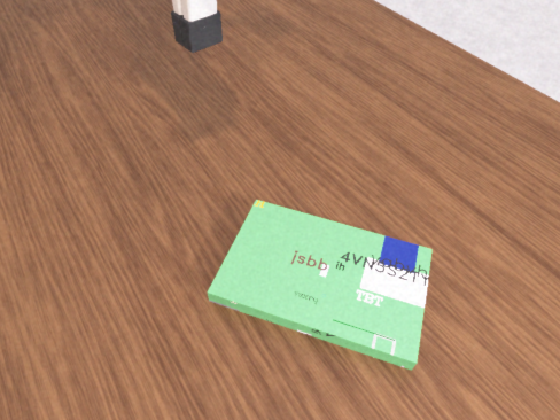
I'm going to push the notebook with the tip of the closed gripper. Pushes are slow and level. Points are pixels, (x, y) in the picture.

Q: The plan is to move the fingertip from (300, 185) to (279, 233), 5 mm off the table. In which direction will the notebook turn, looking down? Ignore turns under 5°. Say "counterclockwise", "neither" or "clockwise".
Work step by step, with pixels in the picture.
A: In the picture, it goes mostly down.
The center of mass is at (324, 274).
The push's line passes left of the center of mass.
Pushing down, left of the center of mass, turns it counterclockwise.
Answer: counterclockwise
